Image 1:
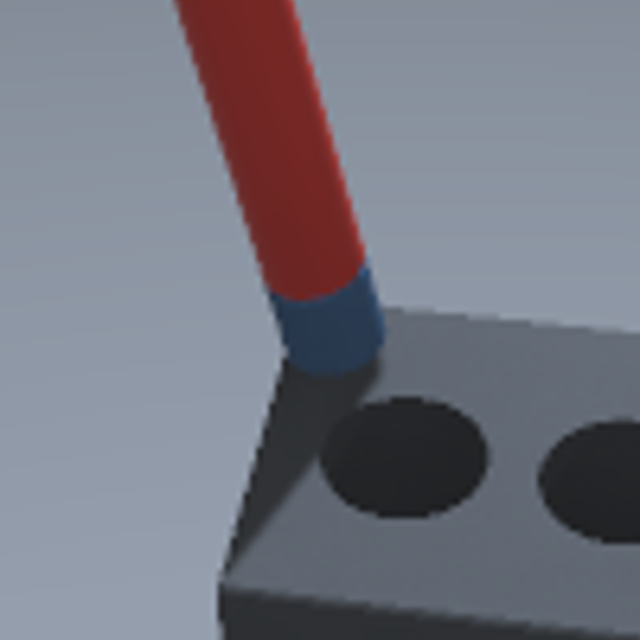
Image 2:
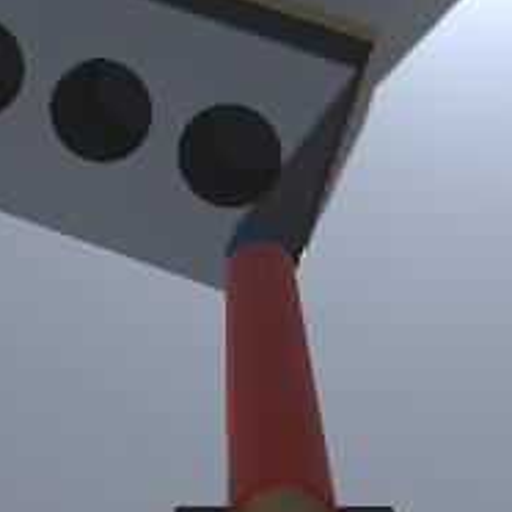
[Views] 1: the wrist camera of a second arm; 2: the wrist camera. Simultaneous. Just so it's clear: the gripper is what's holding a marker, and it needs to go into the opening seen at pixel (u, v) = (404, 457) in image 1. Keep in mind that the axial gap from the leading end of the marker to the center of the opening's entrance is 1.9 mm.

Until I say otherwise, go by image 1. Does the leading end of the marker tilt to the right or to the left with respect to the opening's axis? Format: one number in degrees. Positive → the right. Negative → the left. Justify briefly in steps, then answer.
Leading end at (337, 343)
50 mm back along its center line: (242, 29)
If it were straight, that would be at (317, 17)
The difference has a component of 75.5 px to the left
At about 9.04 px/mm, that's 75.5 / 9.04 = 8.4 mm
Its back end leans asin(8.4 / 50) = 10° that way, so its leading end points to the right
Final answer: +10
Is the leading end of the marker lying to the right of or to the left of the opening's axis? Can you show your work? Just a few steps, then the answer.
Leading end at (337, 343), opening at (404, 457)
Gap along the axis ≈ 1.9 mm
Pushed straight in, it lands at (337, 354)
Its miss has a component of 62.9 px to the left
Scale that way ≈ 8.32 px/mm
Offset = 62.9 / 8.32 = 7.6 mm
Final answer: Left
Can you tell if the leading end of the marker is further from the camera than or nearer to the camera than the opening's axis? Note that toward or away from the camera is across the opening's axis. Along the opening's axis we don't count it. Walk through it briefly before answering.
Image 1: leading end at (337, 343), opening at (404, 457)
Image 2: leading end at (258, 255), opening at (229, 156)
Let g be the gap along the axis, d the offset away from image 1's camera, and s the offset to the right in image 1
s ≈ -7.6 mm
In image 1 it looks 14.1 mm out along the axis: 0.69 g + 0.72 d + 0.01 s = 14.1
In image 2 it looks 16.3 mm across the axis (right is positive): 0.56 d - 0.83 s = 16.3
Solving: g = 1.9 mm, d = 17.8 mm
Final answer: Further
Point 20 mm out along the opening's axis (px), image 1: (401, 334)
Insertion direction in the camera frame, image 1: [0.13, 0.71, 0.69]
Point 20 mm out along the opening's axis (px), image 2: (211, 177)
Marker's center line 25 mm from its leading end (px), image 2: (261, 293)
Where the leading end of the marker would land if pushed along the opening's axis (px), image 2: (259, 252)
